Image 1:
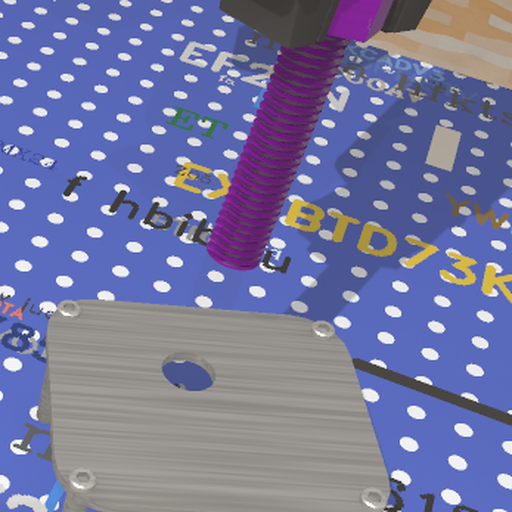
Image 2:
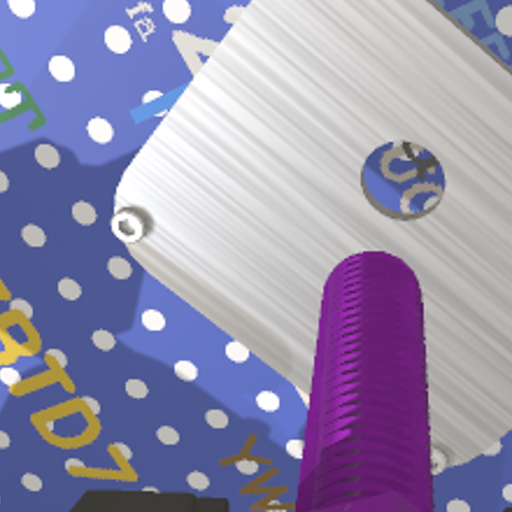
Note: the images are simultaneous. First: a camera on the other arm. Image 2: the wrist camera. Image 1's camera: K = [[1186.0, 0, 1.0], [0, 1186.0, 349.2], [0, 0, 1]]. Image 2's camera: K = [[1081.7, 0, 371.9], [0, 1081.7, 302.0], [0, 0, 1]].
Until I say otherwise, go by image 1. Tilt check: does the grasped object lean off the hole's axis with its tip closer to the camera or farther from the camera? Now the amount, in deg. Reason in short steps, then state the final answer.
Tip at (232, 256)
30 mm back along its center line: (282, 128)
If it were straight, that would be at (271, 137)
The difference has a component of 13.3 px farther from the camera
At about 2.73 px/mm, that's 13.3 / 2.73 = 4.9 mm
Its tail end leans asin(4.9 / 30) = 9° that way, so its tip points closer to the camera
=> Closer, 9°
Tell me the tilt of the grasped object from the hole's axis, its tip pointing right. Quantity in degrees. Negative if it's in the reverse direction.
-3
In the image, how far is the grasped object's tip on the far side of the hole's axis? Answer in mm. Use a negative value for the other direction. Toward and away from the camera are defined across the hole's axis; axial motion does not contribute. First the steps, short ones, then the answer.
Image 1: tip at (232, 256), hole at (188, 371)
Image 2: tip at (372, 294), hole at (402, 181)
Let g be the gap along the axis, d the offset away from image 1's camera, and s the offset to the right in image 1
s ≈ 1.0 mm
In image 1 it looks 25.9 mm out along the axis: 0.73 g + 0.68 d = 25.9
In image 2 it looks 13.7 mm out along the axis: 0.41 g - 0.7 d + 0.58 s = 13.7
Solving: g = 34.3 mm, d = 1.3 mm
=> 1.3
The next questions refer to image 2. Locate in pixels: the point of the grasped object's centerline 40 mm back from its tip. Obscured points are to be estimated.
(365, 499)
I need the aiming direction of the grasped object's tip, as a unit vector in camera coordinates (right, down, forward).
[0.02, -0.45, 0.89]
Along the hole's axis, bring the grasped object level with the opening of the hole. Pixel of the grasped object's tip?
(414, 183)
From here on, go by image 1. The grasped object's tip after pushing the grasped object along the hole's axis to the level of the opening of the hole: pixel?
(194, 368)
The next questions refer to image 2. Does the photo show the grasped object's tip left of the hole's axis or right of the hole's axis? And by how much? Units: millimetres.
Right, 1.7 mm
